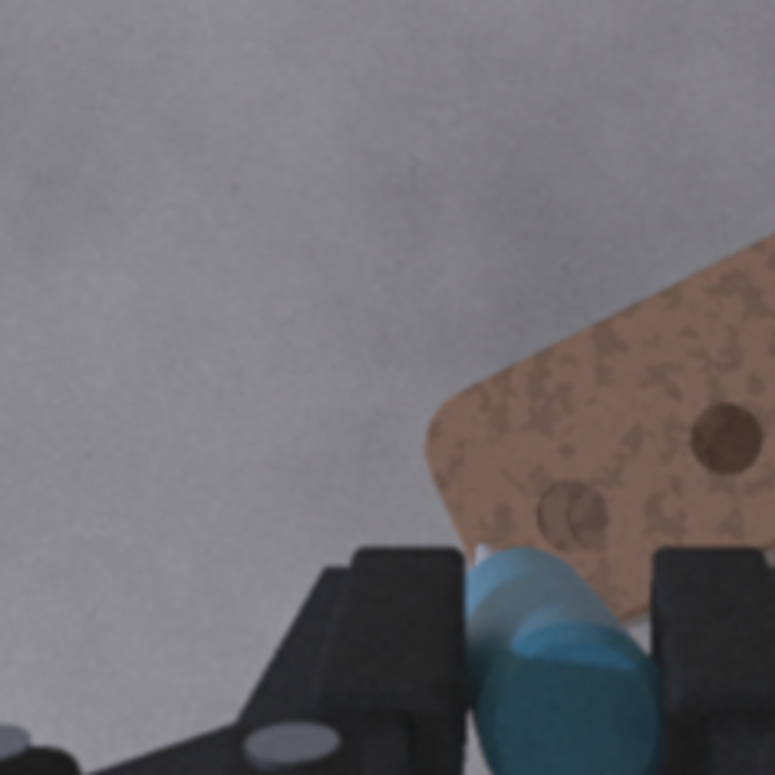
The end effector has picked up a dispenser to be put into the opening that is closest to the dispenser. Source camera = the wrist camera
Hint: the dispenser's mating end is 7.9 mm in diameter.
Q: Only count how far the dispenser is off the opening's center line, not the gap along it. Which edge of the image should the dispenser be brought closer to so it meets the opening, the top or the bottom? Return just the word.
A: top
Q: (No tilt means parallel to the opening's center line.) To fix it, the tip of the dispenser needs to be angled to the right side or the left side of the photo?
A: It needs to be angled to the right side.
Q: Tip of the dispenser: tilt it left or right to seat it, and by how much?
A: Right by 13.6°
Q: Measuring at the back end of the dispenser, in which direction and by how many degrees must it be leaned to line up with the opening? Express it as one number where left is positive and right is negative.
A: +13.6°
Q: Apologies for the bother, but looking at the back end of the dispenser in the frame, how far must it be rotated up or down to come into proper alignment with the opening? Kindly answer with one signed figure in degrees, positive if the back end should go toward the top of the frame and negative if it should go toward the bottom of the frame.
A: +6.0°
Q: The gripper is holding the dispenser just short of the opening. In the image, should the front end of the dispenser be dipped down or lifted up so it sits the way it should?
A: down
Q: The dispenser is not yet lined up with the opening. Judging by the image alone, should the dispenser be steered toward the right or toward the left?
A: Toward the right
